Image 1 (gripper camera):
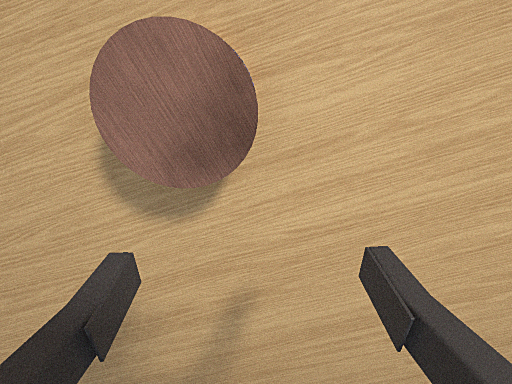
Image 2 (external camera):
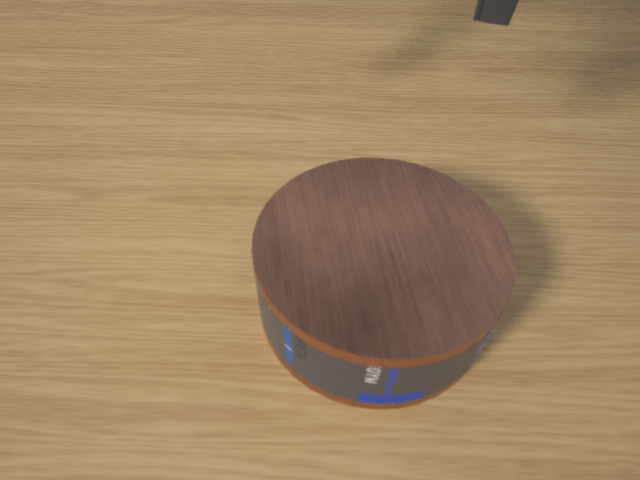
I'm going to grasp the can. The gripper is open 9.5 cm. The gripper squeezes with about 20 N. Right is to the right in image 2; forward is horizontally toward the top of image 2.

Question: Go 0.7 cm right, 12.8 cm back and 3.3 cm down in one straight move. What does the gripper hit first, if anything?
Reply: Nothing
